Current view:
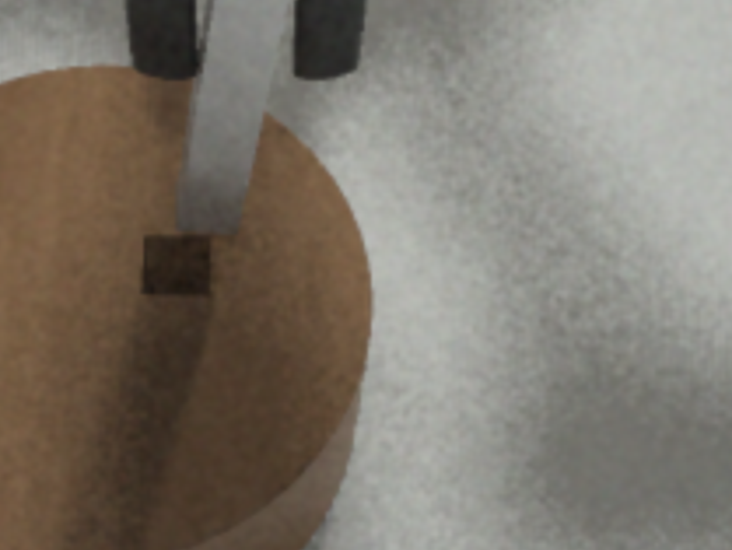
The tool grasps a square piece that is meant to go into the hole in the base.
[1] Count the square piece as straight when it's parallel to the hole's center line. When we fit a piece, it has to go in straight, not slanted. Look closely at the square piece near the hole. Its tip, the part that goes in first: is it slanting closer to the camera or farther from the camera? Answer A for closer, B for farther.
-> A
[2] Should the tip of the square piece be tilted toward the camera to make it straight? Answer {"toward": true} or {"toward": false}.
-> {"toward": false}
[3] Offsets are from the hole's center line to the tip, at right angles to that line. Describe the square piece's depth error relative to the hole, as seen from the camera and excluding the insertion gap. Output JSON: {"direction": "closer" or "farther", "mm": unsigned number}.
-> {"direction": "farther", "mm": 4.6}
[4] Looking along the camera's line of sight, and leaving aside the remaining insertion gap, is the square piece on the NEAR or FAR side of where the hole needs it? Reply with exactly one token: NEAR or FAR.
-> FAR
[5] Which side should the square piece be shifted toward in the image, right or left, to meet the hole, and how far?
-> Left, 3.9 mm
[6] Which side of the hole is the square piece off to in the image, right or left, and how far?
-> Right, 3.9 mm
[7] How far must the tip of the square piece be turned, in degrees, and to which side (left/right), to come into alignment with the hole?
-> 8 degrees, right
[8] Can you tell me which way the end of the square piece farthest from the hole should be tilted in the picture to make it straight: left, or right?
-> Left
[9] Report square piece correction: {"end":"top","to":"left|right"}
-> {"end":"top","to":"left"}
